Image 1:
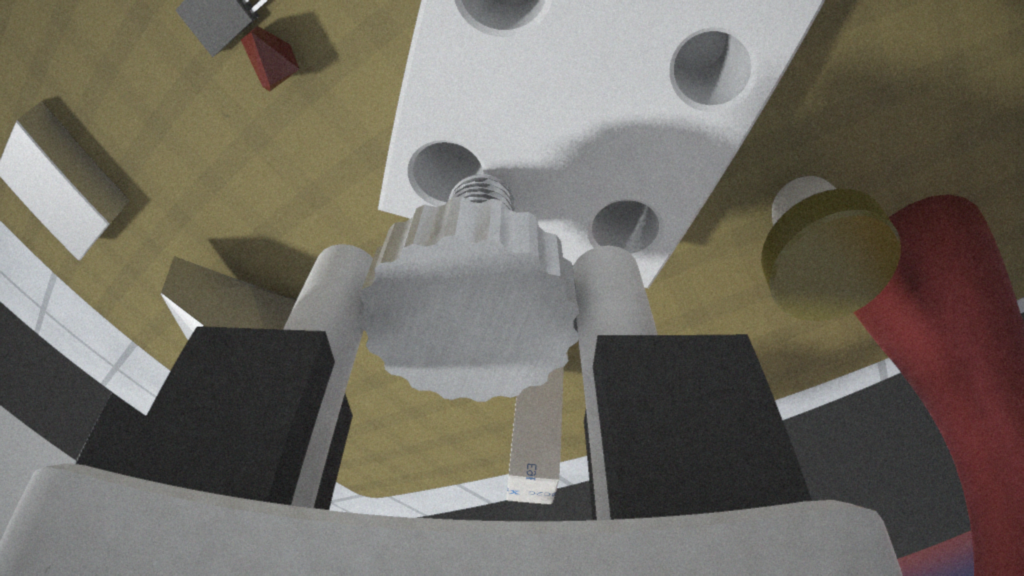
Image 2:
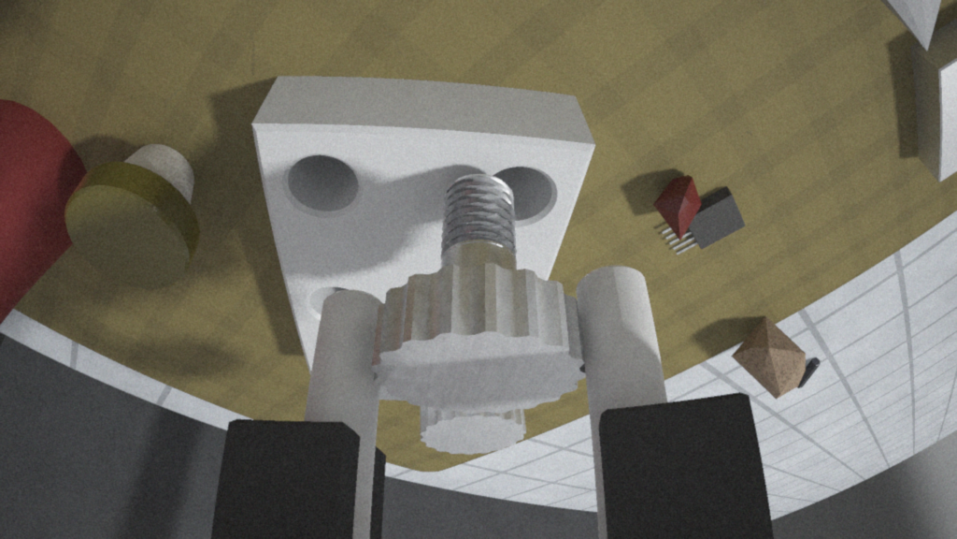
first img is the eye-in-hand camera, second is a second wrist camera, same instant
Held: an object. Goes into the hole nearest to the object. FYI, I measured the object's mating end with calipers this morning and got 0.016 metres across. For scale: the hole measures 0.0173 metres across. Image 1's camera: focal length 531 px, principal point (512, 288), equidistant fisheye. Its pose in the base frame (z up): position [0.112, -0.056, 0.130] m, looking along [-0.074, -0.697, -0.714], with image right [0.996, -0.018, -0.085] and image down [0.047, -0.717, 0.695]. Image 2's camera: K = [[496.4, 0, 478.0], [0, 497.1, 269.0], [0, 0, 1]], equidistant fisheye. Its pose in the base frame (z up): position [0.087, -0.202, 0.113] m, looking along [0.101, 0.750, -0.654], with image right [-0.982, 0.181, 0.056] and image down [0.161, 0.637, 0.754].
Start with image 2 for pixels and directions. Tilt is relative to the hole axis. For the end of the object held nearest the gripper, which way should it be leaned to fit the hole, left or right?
right
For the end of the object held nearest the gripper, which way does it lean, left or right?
left
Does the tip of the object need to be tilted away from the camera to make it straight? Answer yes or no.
yes
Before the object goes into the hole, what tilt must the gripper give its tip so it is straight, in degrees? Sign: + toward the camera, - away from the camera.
-6°
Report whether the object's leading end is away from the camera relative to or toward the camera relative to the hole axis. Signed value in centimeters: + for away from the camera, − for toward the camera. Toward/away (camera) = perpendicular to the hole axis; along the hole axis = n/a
-0.48
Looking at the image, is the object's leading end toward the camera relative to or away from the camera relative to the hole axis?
Toward
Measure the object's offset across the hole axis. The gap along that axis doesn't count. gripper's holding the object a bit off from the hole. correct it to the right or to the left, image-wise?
to the right
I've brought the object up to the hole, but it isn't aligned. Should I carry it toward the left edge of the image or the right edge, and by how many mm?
The right edge, 8.9 mm
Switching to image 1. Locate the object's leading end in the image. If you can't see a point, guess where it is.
(482, 202)
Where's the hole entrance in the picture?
(447, 175)
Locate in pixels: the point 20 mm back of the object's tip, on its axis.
(476, 249)
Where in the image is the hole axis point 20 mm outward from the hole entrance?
(429, 226)
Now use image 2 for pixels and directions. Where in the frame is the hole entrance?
(517, 198)
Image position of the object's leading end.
(478, 196)
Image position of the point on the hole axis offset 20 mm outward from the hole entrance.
(527, 260)
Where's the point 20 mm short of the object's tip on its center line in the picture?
(478, 268)
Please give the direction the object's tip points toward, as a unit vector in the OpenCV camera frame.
[0.00, -0.82, 0.57]
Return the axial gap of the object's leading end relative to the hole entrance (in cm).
0.31 cm
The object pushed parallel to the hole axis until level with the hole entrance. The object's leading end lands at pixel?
(477, 187)
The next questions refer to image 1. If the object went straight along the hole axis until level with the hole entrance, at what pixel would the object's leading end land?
(483, 194)
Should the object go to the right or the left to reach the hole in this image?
The left
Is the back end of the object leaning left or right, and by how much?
Right, 2°
